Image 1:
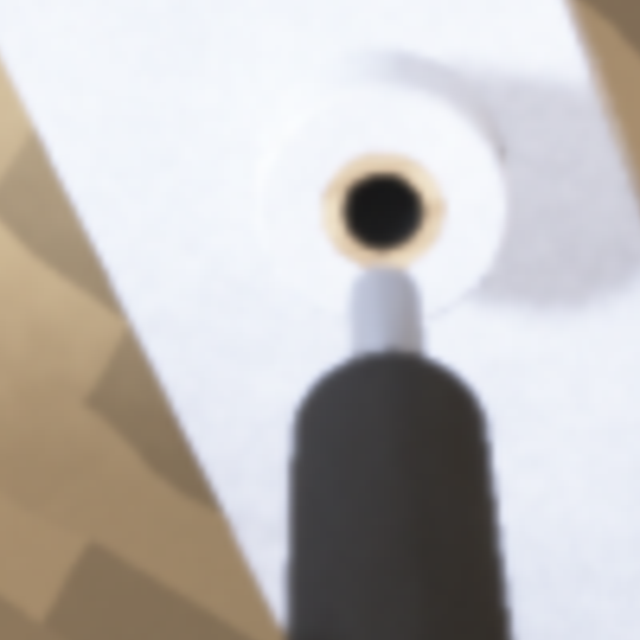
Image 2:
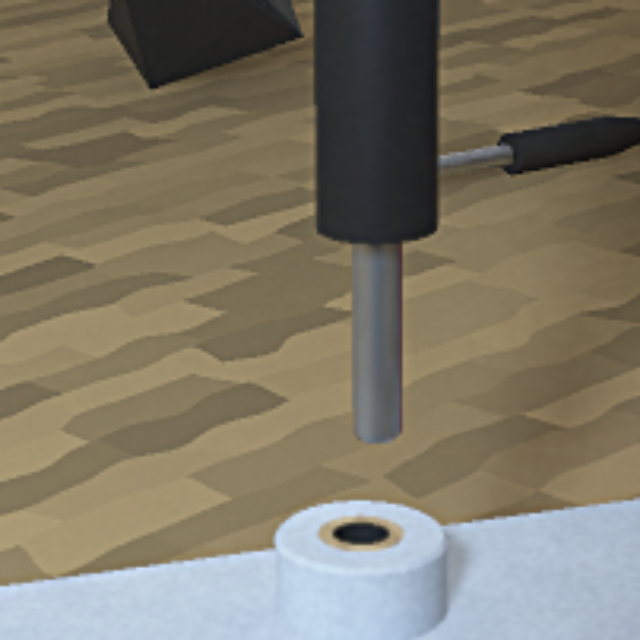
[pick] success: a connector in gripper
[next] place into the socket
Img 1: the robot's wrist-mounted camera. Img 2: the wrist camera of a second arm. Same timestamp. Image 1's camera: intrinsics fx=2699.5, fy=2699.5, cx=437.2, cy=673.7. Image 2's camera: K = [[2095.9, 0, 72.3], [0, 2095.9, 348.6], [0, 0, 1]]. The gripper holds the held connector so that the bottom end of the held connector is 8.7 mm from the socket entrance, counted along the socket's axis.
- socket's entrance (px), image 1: [383, 211]
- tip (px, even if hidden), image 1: [384, 294]
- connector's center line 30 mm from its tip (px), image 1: [395, 561]
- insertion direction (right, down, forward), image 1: [-0.03, -0.51, 0.86]
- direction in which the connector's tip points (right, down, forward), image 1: [-0.03, -0.51, 0.86]
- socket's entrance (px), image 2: [360, 533]
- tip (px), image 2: [377, 437]
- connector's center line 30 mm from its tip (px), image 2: [376, 78]
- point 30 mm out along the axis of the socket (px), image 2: [359, 186]
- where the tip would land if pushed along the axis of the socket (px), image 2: [377, 534]
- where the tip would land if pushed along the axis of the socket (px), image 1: [381, 234]
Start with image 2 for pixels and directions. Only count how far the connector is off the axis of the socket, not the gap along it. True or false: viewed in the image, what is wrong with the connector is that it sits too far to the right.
True
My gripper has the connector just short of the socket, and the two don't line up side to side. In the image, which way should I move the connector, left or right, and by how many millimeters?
Left, 1.4 mm
